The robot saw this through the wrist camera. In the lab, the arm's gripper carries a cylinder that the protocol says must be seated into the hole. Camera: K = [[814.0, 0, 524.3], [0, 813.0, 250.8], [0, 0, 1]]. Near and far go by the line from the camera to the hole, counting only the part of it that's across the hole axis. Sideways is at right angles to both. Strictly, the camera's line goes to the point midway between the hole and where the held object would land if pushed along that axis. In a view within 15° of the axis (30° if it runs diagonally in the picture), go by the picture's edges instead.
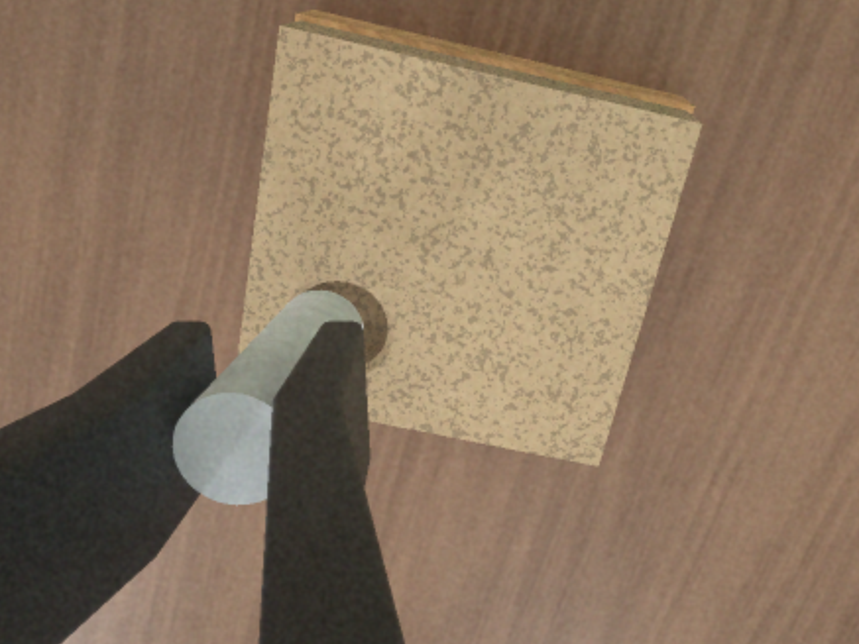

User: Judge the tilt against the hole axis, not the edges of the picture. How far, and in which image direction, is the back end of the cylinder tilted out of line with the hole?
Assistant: 3° to the left
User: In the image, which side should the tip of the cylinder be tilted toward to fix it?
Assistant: Left
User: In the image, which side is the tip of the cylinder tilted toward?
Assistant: Right
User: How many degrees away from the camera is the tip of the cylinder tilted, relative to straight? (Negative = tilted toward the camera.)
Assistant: 5°
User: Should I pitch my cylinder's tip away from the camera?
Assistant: No.
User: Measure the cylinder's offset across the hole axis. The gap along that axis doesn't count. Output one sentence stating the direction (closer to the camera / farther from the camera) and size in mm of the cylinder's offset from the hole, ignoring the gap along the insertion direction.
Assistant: The cylinder is 4.4 mm closer to the camera.
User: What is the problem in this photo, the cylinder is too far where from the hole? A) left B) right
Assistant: A
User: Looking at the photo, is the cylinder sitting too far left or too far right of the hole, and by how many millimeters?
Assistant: Too far left, 2.7 mm
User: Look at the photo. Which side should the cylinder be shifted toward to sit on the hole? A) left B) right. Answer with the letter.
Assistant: B
